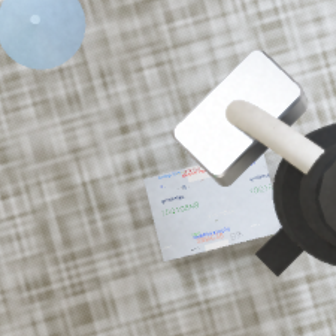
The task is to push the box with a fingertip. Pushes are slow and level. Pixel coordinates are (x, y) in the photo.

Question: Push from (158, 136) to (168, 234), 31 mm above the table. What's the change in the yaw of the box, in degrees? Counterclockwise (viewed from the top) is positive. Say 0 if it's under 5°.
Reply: 48
